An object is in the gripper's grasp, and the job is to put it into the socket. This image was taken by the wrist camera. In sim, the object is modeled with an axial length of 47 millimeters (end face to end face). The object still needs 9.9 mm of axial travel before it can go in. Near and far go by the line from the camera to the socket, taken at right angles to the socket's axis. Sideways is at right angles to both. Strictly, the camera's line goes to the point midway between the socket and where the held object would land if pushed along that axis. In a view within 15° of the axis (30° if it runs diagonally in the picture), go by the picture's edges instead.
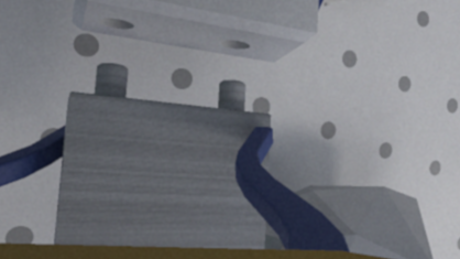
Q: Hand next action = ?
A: It's lined up and straight, so push it straight in.
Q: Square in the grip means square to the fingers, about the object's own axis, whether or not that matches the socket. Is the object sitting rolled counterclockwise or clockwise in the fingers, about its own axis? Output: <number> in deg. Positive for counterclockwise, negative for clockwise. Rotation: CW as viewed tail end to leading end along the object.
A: -30
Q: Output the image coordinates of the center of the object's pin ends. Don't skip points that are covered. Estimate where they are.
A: (175, 74)
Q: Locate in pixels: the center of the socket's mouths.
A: (178, 34)
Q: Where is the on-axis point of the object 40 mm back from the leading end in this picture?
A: (163, 240)
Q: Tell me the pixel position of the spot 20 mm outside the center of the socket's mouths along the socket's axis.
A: (172, 114)
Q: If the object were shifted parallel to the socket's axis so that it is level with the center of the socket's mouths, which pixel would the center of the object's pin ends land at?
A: (179, 35)
